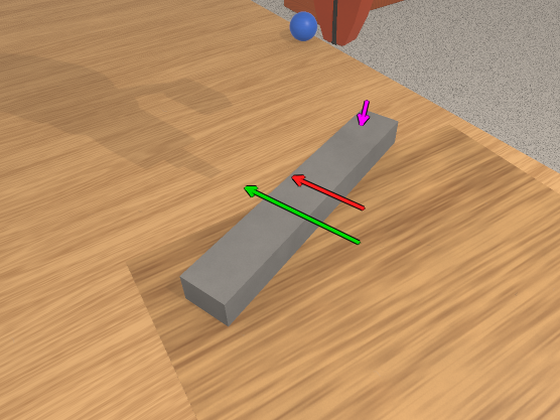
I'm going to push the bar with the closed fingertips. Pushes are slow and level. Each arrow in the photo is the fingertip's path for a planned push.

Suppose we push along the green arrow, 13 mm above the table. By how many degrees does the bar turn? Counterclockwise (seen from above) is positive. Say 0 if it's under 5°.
-35
